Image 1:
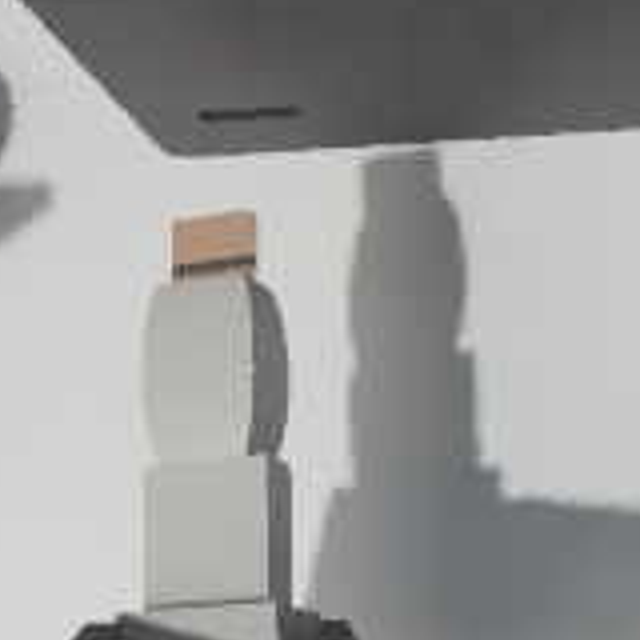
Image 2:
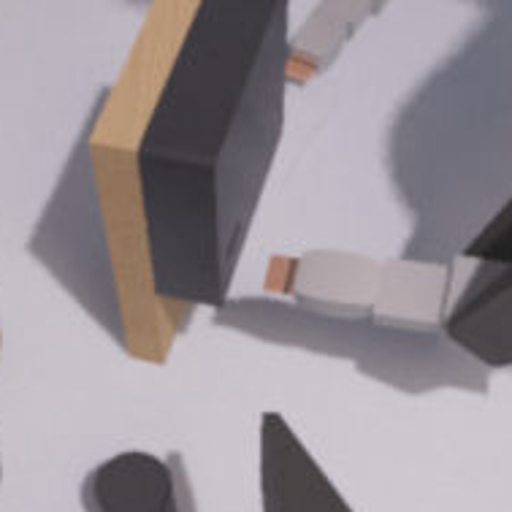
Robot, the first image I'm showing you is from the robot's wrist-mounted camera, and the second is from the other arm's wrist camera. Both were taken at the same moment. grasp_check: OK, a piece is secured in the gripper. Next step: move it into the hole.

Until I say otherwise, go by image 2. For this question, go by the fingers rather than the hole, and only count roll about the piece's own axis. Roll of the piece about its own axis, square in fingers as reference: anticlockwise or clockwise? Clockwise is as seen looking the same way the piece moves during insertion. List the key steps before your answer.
Across its tip, its midline runs from x=263, y=289 to x=271, y=256
Square in the fingers, that would run from x=262, y=284 to x=271, y=260
So it's rolled about 23° anticlockwise
Answer: Anticlockwise
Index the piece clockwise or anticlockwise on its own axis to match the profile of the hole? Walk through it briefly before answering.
Across its tip, its midline runs from x=263, y=289 to x=271, y=256
Matched to the hole, that would run from x=262, y=287 to x=271, y=258
So it's rolled about 12° anticlockwise
Answer: Clockwise
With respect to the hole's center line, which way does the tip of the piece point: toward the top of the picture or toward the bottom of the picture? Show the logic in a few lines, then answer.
Tip at x=267, y=272
30 mm back along its center line: x=402, y=294
If it were straight, that would be at x=401, y=301
The difference has a component of 7.4 px toward the top of the picture
At about 4.67 px/mm, that's 7.4 / 4.67 = 1.6 mm
Its back end leans asin(1.6 / 30) = 3° that way, so its tip points toward the bottom of the picture
Answer: Down
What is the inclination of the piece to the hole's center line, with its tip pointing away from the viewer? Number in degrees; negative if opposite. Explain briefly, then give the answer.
If it were straight, the piece would be seen about 82° from end-on
It's seen about 80° from end-on
Its back end leans 82 - 80 = 2° toward the viewer, so its tip points away from the viewer
Answer: 2
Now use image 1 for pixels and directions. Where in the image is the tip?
x=214, y=217
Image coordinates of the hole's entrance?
x=250, y=114
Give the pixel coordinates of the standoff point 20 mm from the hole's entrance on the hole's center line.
x=251, y=318
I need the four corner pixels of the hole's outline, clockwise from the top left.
x=197, y=113, x=296, y=106, x=302, y=115, x=205, y=122
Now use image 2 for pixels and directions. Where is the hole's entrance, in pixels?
x=233, y=239
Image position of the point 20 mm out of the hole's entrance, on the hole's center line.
x=321, y=257
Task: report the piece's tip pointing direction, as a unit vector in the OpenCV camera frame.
[-0.96, -0.19, 0.23]
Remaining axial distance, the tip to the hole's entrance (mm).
8.9 mm
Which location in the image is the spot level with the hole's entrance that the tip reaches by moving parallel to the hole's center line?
x=228, y=264
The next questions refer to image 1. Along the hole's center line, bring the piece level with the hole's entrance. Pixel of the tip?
x=213, y=128
